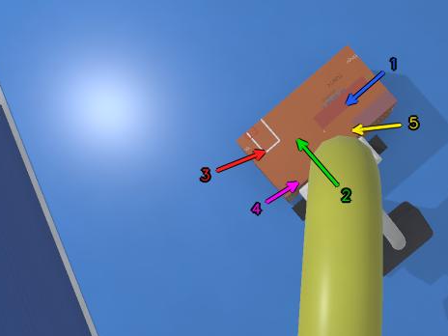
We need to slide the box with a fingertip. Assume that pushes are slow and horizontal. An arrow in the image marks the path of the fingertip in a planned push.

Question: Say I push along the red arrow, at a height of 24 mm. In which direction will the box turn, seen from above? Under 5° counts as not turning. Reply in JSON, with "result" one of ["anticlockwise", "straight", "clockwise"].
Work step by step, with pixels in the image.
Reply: The push goes from [217, 170] to [263, 152].
In the image, it goes mostly right.
The center of mass is at [316, 127].
The push's line passes through the center of mass.
Pushing right, through the center of mass, slides it with almost no turn.
Answer: {"result": "straight"}
